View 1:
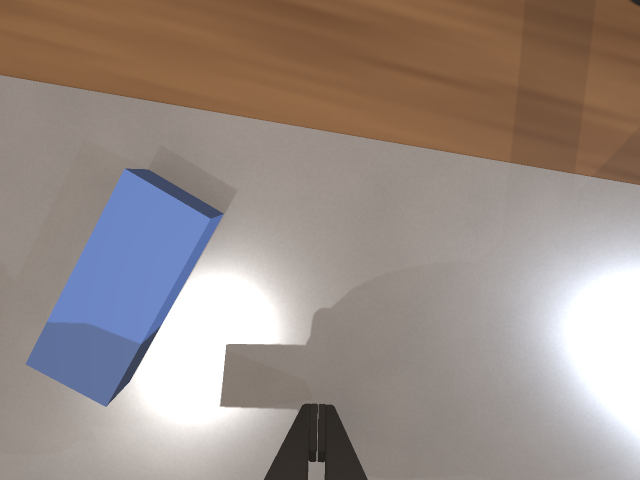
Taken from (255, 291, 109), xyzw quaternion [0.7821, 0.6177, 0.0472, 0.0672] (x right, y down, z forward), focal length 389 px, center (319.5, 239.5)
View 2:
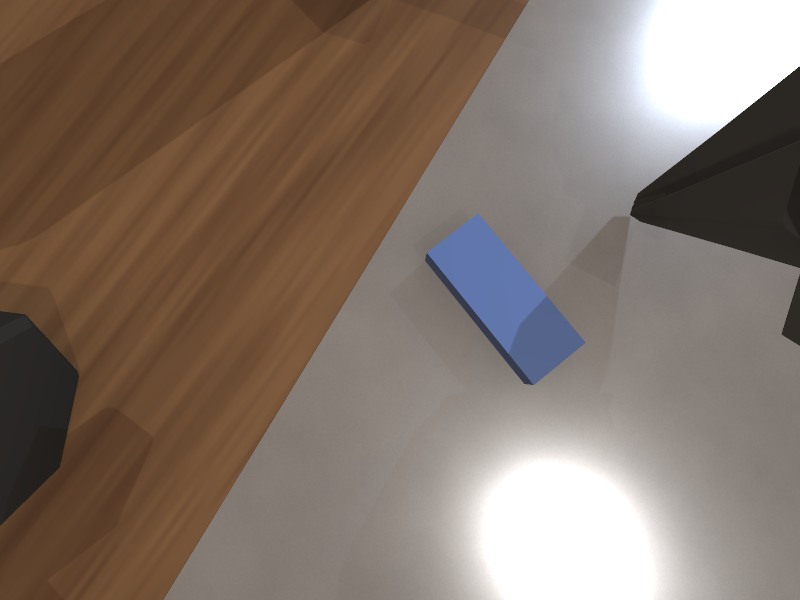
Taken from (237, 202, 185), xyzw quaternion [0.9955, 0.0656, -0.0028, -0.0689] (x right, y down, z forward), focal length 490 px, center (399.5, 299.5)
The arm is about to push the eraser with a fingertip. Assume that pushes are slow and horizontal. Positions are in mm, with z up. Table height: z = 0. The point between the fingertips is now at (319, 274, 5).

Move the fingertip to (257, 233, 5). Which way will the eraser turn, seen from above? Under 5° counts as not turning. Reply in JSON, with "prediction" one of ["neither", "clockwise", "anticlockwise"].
{"prediction": "anticlockwise"}
